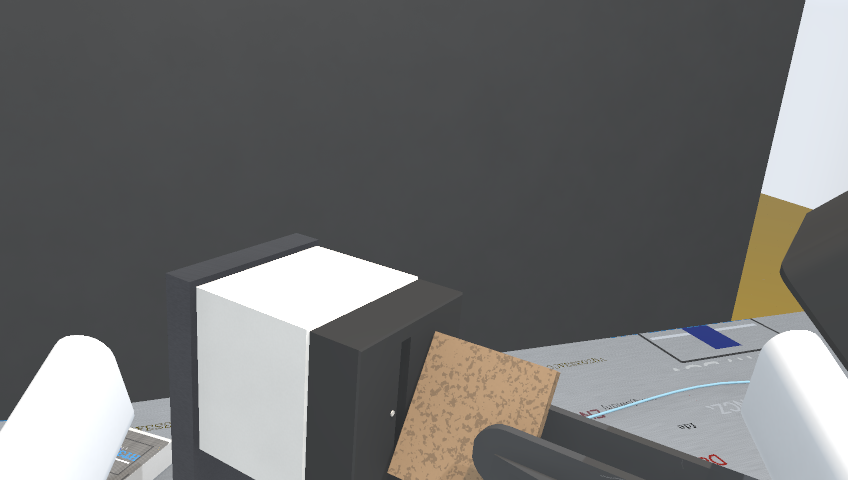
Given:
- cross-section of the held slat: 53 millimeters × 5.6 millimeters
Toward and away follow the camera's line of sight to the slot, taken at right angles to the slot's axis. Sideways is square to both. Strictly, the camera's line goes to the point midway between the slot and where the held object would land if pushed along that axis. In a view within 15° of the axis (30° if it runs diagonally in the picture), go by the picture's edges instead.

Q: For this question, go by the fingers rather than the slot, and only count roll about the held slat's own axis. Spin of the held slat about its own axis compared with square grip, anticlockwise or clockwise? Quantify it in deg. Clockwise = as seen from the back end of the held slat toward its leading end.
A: Clockwise, 30°

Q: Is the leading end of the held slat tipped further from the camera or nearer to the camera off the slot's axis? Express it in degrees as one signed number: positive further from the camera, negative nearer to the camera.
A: -2

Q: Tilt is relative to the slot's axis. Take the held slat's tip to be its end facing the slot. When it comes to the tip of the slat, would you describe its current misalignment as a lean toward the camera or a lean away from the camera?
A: Toward

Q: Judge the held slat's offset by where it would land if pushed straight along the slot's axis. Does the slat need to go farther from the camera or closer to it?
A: Closer to the camera, by 5.5 mm.

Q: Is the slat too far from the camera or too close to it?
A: Too far from the camera, by 5.5 mm.

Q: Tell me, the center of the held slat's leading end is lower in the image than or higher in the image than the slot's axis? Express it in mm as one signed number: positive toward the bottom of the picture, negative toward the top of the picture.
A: -3.5

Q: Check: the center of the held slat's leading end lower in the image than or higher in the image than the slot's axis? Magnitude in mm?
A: Higher, 3.5 mm

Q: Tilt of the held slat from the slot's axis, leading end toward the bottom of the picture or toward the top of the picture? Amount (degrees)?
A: Down, 1°

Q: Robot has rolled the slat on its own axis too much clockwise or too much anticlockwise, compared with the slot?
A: clockwise

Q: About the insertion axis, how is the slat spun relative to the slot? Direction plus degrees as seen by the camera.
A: CW 30°

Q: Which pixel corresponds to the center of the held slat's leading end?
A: (414, 401)

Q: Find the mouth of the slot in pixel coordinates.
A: (401, 406)

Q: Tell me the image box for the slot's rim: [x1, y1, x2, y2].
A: [391, 336, 411, 473]

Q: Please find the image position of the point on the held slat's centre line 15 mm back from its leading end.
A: (450, 415)

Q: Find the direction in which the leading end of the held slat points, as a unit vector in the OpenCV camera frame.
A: [-0.86, -0.22, 0.47]

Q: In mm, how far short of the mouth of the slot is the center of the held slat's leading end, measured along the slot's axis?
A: 1.4 mm

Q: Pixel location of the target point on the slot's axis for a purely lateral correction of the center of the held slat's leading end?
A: (404, 407)

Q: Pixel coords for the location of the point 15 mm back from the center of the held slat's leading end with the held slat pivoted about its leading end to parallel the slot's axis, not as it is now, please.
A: (449, 415)

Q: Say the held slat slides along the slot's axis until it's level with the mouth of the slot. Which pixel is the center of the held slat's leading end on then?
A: (411, 399)
